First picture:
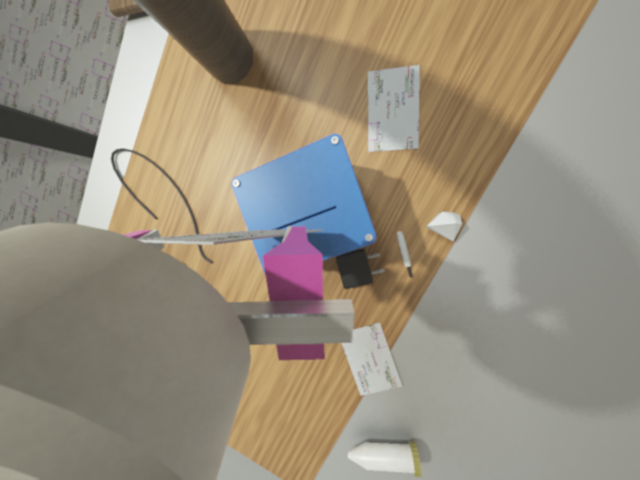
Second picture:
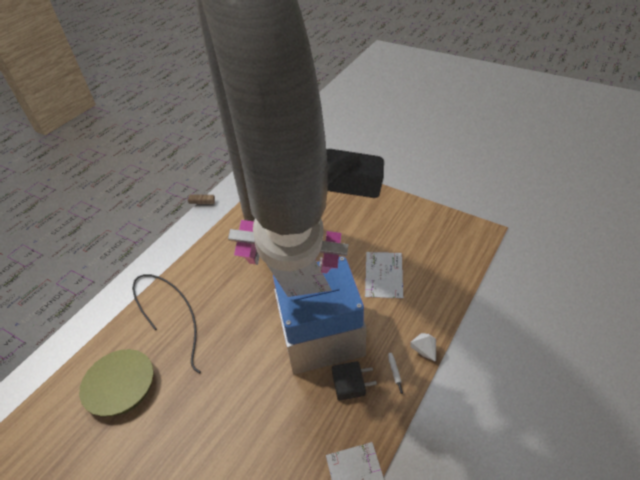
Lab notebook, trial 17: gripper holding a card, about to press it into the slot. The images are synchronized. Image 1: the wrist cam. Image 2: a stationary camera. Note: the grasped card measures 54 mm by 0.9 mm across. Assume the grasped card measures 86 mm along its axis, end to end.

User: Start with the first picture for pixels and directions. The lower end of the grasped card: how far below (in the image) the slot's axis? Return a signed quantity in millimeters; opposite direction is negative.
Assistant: 7.7
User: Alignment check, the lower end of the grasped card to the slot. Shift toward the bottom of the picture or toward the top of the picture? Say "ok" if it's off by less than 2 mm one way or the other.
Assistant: up
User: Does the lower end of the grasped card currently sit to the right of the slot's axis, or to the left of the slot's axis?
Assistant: left
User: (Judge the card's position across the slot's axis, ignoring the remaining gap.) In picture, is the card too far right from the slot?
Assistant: No
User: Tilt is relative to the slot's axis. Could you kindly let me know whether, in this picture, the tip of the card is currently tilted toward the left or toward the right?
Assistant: The tip is tilted toward the right.
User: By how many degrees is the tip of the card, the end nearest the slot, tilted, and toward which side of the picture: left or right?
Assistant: 16.2° to the right
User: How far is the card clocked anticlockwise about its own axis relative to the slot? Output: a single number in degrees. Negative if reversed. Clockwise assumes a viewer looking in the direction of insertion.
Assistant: -18.6
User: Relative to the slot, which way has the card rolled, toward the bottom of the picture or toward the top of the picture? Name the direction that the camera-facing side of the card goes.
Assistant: down
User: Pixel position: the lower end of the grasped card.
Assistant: (289, 230)
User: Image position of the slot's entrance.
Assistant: (302, 219)
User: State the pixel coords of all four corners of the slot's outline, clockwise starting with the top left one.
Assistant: (271, 230), (334, 206), (335, 208), (272, 231)
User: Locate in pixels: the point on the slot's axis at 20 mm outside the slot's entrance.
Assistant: (295, 219)
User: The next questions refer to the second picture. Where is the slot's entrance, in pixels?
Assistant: (317, 294)
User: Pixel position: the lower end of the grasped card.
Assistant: (309, 293)
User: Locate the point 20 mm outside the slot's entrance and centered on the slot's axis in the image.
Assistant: (316, 284)
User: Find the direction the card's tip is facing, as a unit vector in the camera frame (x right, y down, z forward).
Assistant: [0.32, 0.67, 0.67]
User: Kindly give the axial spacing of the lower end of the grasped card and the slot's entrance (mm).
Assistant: 11.3 mm
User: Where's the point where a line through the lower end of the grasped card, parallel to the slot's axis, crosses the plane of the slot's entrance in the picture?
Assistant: (310, 299)
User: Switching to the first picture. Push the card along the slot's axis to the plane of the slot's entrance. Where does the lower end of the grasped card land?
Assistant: (293, 229)
